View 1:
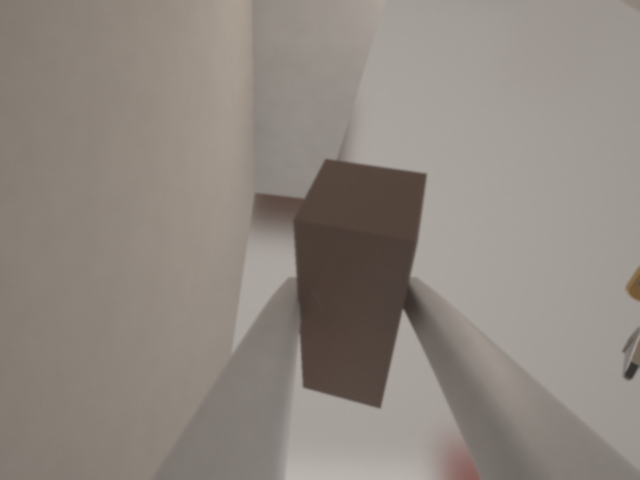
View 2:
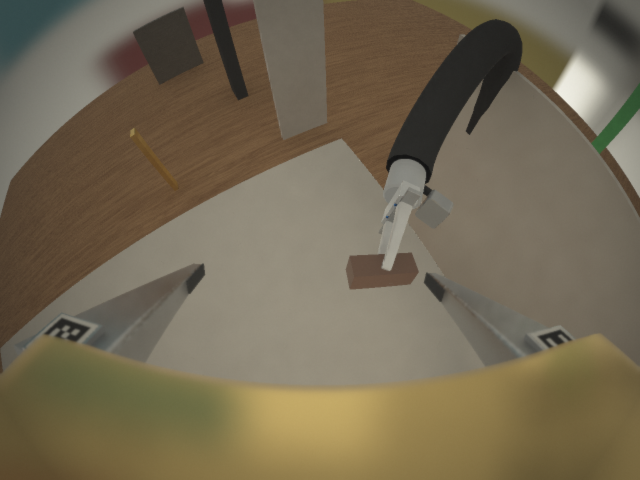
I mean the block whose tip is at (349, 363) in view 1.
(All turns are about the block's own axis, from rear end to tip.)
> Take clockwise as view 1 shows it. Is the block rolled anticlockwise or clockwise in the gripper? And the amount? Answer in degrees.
Clockwise, 16°

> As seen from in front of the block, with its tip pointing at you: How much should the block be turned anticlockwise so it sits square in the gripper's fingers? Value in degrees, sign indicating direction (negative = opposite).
-16
